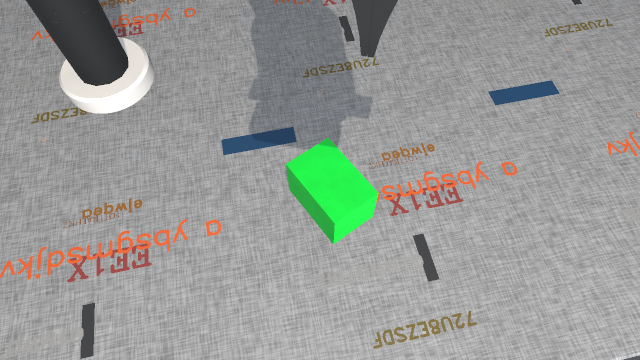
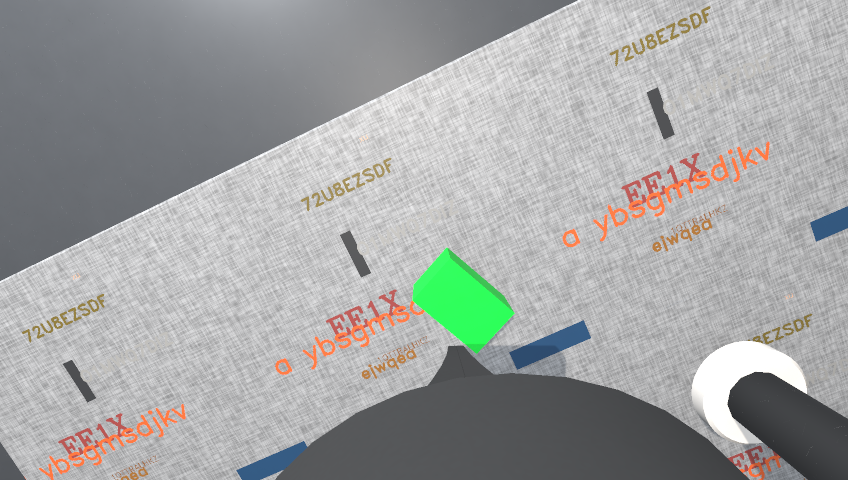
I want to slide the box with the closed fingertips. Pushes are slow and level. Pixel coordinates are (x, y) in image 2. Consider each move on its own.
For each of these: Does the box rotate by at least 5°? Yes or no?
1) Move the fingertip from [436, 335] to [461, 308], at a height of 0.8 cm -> Yes
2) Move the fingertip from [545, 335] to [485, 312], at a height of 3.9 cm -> No
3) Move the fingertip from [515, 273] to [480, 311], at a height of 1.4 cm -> Yes
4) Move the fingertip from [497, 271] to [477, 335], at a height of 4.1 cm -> Yes
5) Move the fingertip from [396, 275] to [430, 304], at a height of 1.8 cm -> Yes
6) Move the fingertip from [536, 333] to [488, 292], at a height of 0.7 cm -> Yes
